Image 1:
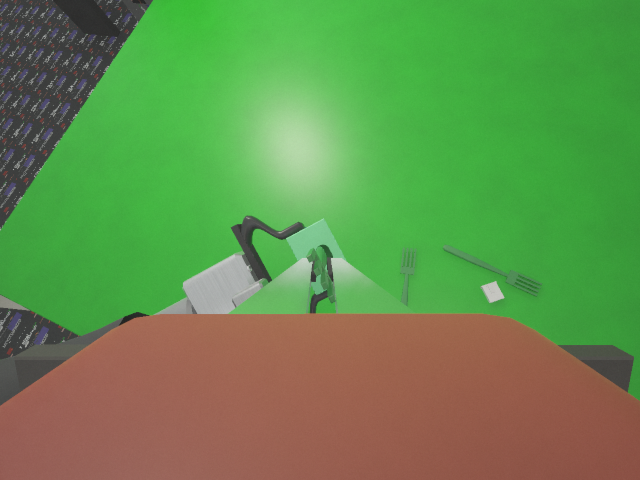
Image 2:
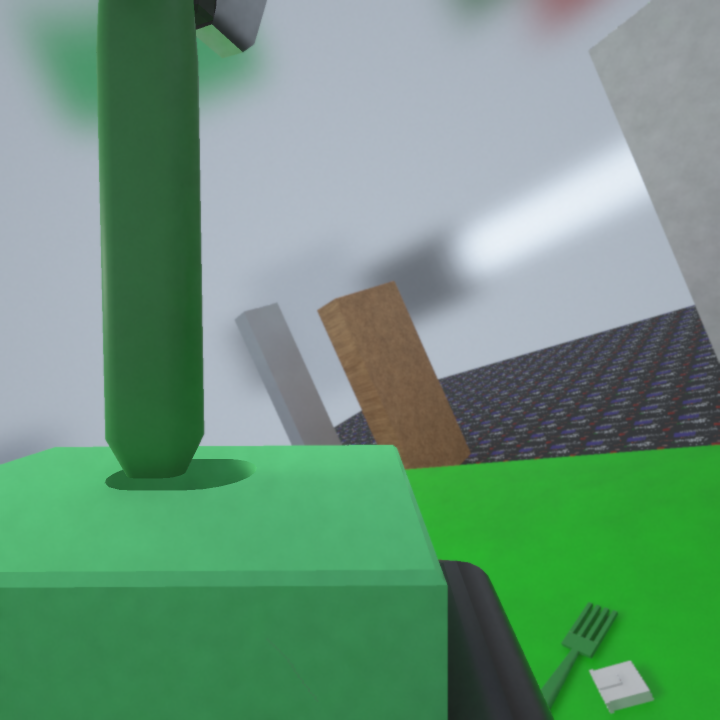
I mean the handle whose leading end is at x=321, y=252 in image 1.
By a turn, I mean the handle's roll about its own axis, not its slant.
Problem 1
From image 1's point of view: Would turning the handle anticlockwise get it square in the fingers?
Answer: No
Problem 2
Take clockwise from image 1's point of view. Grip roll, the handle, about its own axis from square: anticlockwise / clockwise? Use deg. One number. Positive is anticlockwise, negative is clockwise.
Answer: 28
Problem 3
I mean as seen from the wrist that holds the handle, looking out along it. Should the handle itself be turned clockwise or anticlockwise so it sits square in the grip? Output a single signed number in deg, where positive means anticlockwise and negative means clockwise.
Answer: -28
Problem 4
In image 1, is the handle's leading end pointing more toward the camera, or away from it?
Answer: Away
